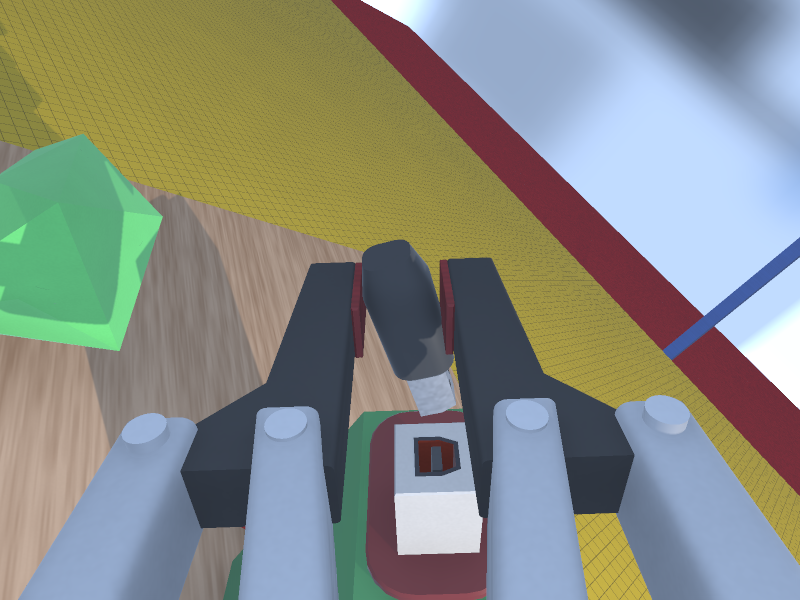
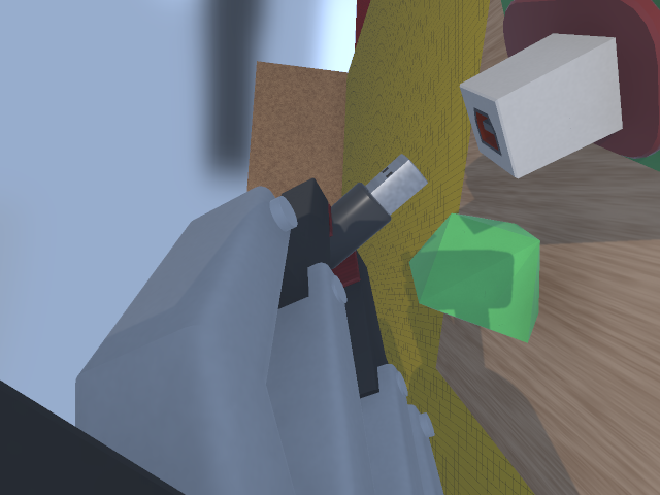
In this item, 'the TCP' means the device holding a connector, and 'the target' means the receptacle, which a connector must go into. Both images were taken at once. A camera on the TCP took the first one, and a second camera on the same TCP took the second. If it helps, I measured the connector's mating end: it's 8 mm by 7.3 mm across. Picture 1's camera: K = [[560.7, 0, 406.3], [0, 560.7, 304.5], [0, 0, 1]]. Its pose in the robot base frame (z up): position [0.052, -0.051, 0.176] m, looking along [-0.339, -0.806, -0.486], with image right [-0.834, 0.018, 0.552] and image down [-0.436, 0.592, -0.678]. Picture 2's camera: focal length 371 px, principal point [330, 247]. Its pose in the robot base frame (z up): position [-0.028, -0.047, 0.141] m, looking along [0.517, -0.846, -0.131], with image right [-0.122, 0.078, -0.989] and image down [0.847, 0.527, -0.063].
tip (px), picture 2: [414, 166]
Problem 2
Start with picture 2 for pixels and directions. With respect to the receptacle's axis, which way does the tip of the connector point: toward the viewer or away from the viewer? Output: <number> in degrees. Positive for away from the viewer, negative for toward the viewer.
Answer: -1
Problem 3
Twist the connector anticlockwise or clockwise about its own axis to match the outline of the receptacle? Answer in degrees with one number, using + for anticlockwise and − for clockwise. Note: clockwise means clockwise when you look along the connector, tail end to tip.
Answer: 0
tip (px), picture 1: [437, 398]
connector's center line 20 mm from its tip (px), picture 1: [413, 330]
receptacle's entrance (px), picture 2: [486, 130]
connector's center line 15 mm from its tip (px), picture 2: [367, 207]
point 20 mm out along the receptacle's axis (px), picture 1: [437, 391]
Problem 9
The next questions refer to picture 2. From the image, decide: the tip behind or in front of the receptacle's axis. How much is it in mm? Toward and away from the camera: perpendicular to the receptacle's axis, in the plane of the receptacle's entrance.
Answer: 0.1 mm behind
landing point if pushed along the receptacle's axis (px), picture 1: [436, 455]
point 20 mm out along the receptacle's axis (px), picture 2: [407, 170]
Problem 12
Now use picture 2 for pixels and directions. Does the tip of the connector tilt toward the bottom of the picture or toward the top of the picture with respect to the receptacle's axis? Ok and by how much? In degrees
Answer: 15° up
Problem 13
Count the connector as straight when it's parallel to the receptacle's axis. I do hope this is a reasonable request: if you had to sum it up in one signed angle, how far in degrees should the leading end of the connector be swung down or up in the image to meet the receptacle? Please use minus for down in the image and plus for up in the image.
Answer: -15°
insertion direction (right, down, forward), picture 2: [0.88, -0.43, -0.19]
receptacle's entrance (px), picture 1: [436, 455]
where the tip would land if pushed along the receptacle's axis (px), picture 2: [485, 130]
